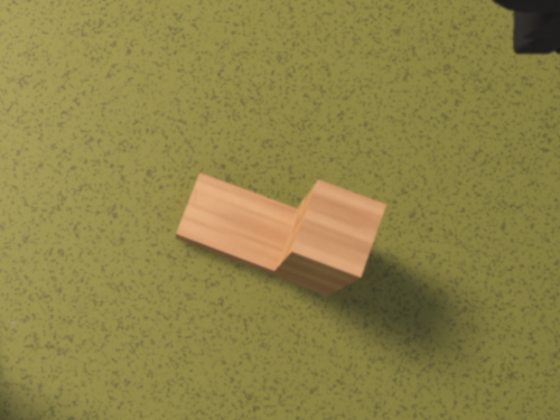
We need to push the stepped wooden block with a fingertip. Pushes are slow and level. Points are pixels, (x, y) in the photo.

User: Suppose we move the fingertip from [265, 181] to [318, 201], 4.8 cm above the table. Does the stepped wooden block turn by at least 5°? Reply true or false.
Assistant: true

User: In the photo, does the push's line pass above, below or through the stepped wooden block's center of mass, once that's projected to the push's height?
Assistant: Above it

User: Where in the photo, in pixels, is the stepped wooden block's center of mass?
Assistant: [300, 237]

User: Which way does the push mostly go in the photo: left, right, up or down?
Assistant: right
